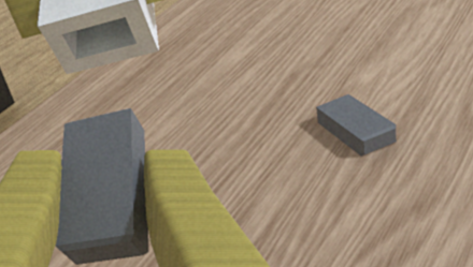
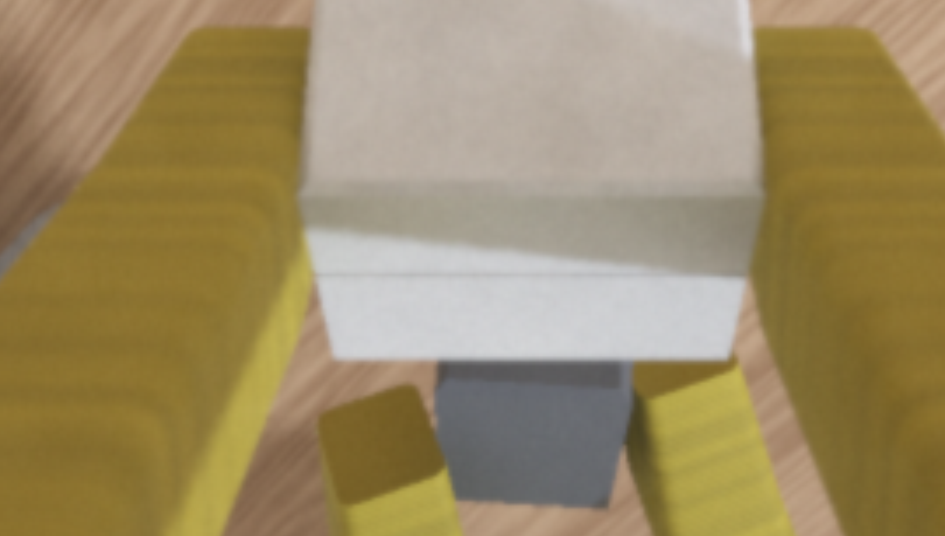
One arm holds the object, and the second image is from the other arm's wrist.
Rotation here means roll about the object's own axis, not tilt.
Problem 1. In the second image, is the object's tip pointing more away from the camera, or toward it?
Toward
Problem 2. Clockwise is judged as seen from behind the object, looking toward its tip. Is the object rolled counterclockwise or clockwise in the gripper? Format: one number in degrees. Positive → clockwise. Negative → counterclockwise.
-22
